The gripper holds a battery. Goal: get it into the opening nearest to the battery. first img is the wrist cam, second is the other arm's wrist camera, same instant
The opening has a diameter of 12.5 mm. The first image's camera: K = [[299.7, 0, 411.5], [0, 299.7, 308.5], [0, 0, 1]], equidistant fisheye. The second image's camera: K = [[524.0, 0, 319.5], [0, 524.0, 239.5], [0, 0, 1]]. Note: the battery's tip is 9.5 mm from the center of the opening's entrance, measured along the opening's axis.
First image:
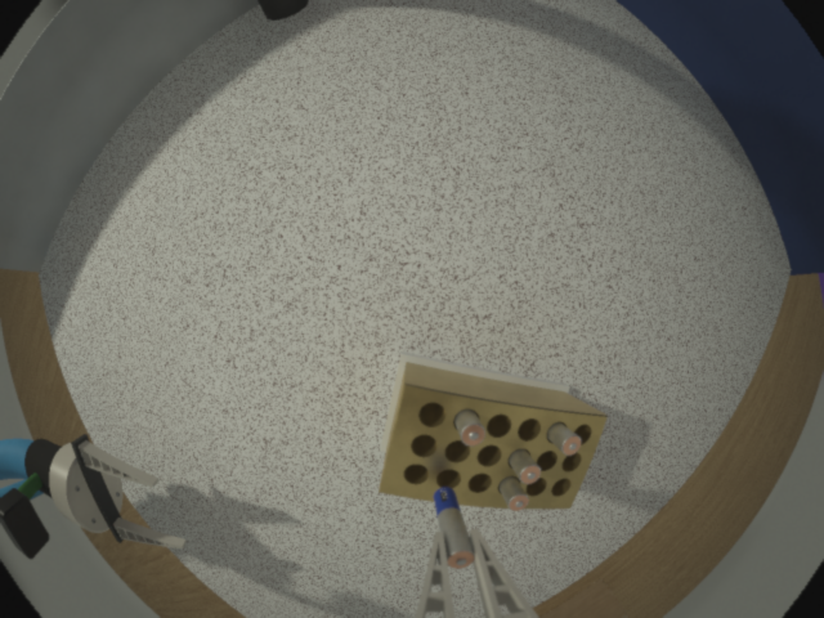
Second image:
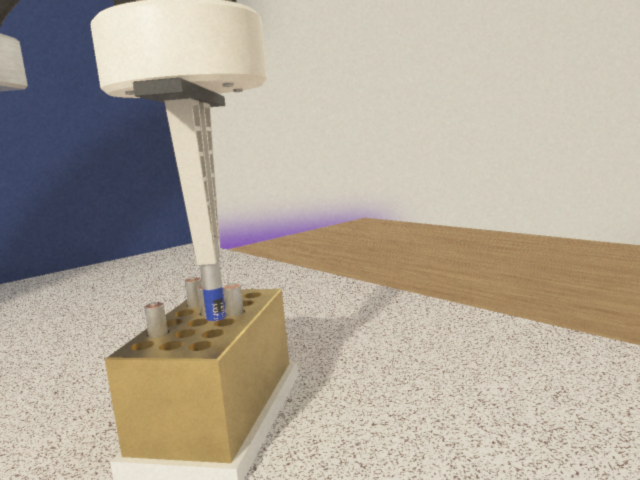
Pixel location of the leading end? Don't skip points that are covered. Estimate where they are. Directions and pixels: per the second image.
(216, 318)
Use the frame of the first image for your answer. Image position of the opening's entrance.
(448, 479)
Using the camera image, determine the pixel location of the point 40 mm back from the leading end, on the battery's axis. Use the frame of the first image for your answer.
(459, 553)
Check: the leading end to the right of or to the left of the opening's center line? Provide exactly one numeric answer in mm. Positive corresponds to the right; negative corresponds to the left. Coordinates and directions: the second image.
2.5
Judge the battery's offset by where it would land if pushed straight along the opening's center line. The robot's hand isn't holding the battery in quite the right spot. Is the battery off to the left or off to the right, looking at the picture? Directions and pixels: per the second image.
It's off to the right.
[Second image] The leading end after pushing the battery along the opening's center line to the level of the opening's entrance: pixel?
(218, 335)
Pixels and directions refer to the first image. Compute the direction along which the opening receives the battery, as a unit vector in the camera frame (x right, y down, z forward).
[0.00, 0.00, 1.00]
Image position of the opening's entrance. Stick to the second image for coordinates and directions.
(213, 333)
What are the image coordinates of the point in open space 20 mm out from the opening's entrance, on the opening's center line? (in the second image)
(208, 298)
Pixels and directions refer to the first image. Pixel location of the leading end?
(444, 495)
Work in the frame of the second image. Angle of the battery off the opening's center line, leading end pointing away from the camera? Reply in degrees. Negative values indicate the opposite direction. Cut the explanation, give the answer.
-2
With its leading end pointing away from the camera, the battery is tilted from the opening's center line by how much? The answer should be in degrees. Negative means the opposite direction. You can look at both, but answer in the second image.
-2
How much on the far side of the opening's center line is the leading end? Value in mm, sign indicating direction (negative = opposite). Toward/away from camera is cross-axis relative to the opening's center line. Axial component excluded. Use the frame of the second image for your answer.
-3.6
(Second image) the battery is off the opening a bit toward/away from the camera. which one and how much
toward, 3.6 mm
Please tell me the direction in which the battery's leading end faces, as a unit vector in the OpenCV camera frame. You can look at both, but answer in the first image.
[-0.04, 0.01, 1.00]
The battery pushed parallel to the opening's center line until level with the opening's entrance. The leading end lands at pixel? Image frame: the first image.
(442, 485)
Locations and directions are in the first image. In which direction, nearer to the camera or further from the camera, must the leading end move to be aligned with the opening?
Nearer
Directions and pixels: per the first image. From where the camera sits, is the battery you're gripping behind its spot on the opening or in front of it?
Behind
